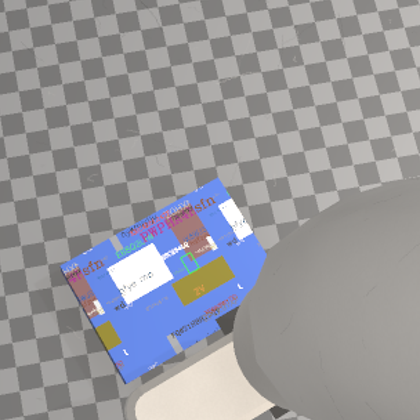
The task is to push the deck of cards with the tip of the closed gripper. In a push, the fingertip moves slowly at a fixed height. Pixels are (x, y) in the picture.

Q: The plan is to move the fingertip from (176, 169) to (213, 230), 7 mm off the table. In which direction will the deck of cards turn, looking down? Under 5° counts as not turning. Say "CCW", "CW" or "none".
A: CW
